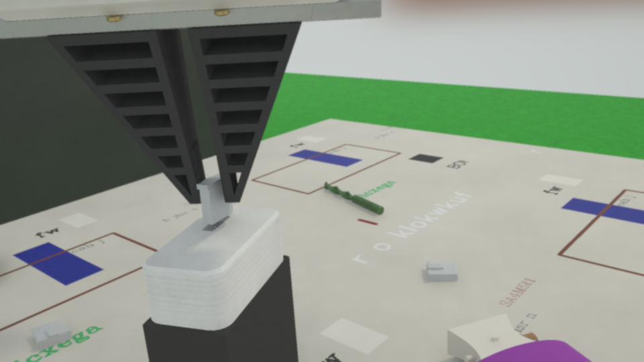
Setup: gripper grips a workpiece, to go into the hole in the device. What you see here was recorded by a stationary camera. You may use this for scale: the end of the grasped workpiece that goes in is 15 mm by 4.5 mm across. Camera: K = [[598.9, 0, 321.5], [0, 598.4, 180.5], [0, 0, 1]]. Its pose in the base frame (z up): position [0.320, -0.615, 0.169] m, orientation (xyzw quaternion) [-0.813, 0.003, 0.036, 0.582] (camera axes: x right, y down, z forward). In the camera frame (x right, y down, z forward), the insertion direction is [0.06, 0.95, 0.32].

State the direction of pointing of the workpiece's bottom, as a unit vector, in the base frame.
[-0.01, -0.02, -1.00]

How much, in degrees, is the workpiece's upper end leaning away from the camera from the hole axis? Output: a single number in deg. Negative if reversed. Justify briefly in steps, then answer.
Bottom at x=218, y=218
10 mm back along its center line: x=216, y=194
If it were straight, that would be at x=215, y=194
The difference has a component of 0.2 px farther from the camera
At about 0.82 px/mm, that's 0.2 / 0.82 = 0.2 mm
Its upper end leans asin(0.2 / 10) = 1° that way, so its bottom points closer to the camera
Answer: 1

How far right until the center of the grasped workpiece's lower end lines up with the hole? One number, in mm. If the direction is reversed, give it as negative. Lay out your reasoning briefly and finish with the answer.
Bottom at x=218, y=218, hole at x=216, y=223
Gap along the axis ≈ 1.8 mm
Pushed straight in, it lands at x=219, y=222
Its miss has a component of 3.1 px right
Scale that way ≈ 2.54 px/mm
Offset = 3.1 / 2.54 = 1.2 mm
Answer: -1.2

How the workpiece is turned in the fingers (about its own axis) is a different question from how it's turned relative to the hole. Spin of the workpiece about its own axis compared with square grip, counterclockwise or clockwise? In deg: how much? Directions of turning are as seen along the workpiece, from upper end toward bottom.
22° clockwise

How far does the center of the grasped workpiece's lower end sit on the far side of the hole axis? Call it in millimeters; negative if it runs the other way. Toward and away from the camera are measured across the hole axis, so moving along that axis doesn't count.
0.6

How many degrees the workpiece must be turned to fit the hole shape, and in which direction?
7° counterclockwise

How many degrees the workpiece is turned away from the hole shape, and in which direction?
7° clockwise

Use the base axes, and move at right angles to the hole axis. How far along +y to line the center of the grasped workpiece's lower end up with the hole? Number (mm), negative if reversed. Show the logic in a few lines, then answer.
Move right ≈ -1.2 mm, along [0.97, 0.25, 0.00]
Move farther from the camera ≈ -0.6 mm, along [-0.25, 0.97, 0.00]
y: -1.2 × 0.25 + -0.6 × 0.97 = -0.9 mm
Answer: -0.9

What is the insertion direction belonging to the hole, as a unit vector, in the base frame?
[0.00, 0.00, -1.00]
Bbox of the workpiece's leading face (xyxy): [203, 211, 233, 225]
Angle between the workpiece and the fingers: 15°
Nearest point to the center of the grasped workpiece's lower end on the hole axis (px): x=215, y=219
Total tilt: 1°
